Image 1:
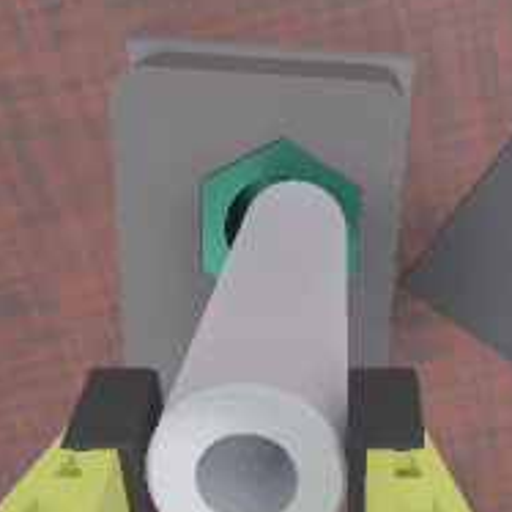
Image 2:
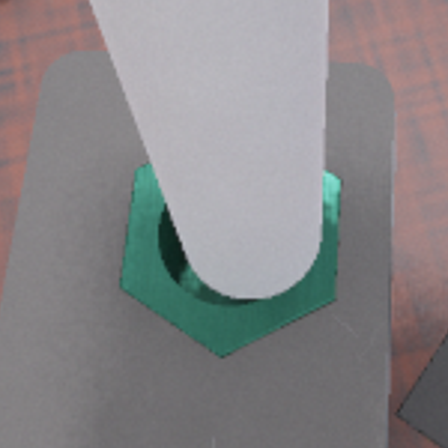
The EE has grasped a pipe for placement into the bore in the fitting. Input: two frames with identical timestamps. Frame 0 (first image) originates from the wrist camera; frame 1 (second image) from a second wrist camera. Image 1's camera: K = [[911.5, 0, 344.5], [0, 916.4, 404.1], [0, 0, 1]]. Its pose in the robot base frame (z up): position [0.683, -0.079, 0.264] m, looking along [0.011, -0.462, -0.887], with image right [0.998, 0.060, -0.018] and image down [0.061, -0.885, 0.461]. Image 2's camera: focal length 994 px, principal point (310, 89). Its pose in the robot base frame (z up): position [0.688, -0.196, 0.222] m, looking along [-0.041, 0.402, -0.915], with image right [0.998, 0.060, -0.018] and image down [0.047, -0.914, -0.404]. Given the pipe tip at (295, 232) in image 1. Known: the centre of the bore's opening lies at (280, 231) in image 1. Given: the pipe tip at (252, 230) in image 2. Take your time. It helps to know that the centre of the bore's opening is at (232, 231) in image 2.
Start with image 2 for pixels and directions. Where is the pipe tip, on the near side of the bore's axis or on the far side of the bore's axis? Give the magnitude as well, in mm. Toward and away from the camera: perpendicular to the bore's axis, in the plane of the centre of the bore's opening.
Near side, 1.3 mm

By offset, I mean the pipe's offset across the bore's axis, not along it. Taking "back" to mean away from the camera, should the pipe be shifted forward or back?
back

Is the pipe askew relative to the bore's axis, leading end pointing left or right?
Left

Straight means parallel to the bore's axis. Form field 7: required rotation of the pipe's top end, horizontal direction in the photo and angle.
Left, 1.8°

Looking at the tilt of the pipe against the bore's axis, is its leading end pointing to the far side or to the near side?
Near side
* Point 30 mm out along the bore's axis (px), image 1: (269, 271)
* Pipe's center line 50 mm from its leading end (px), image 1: (282, 296)
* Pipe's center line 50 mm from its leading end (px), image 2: (233, 117)
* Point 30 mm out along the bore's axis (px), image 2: (215, 179)
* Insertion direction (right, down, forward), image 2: [0.02, 0.40, 0.91]
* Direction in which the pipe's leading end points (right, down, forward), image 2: [0.00, 0.44, 0.90]
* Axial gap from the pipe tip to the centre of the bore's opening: 0.8 mm
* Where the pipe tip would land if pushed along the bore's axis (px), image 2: (252, 232)
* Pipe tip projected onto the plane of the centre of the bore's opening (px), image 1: (295, 232)

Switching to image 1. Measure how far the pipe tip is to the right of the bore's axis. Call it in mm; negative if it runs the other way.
+3.7

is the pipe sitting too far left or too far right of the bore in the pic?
too far right
